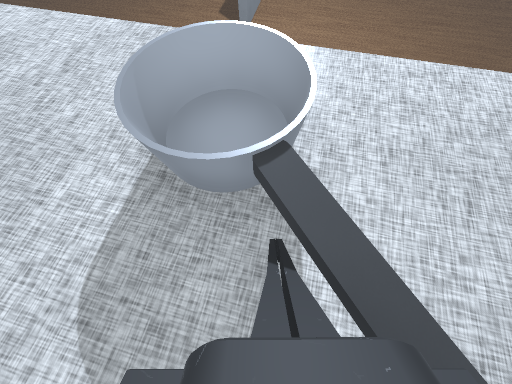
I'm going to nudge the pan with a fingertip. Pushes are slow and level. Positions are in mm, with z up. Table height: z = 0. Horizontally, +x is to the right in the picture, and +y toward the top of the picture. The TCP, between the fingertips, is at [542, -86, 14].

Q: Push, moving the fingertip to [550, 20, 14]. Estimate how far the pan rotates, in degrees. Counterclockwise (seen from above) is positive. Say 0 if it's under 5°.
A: 47

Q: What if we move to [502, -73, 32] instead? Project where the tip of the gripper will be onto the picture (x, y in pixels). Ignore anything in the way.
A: [205, 212]

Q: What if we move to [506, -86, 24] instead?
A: [212, 237]
